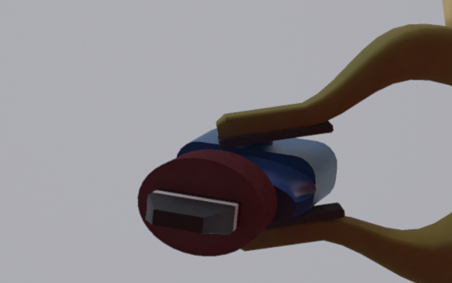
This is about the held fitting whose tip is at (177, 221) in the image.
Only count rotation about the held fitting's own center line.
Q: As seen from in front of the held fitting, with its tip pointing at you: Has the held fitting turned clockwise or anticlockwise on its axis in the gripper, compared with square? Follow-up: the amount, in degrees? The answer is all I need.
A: 13.4° clockwise
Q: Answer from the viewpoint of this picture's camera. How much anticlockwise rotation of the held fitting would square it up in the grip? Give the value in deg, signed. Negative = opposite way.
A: 13.4
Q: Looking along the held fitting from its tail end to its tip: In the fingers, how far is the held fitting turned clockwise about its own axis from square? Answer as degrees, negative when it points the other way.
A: -13.4
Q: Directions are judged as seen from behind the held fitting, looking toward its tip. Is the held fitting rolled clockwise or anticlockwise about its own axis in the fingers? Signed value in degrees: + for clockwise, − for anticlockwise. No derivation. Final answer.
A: -13.4
